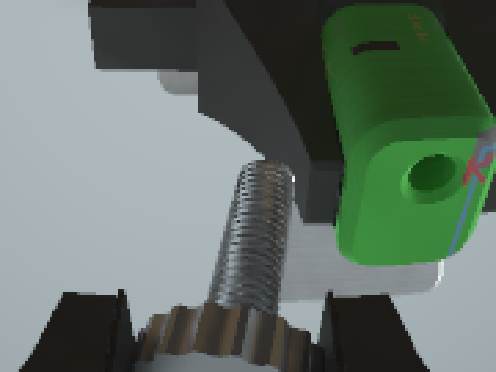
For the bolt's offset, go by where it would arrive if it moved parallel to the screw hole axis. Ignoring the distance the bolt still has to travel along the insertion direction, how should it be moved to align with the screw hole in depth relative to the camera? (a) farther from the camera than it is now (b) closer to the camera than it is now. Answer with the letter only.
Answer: a
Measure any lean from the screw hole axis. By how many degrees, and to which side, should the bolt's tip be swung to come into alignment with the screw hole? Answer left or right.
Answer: 7.9 degrees, left
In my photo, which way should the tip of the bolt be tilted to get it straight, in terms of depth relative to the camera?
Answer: Toward the camera
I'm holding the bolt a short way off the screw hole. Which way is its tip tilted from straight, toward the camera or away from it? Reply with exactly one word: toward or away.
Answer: away
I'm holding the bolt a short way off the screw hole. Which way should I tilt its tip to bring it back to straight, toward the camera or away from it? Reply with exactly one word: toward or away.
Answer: toward
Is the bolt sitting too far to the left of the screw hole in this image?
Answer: Yes
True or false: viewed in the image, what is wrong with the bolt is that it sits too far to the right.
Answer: False
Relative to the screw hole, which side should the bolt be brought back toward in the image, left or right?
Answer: Right
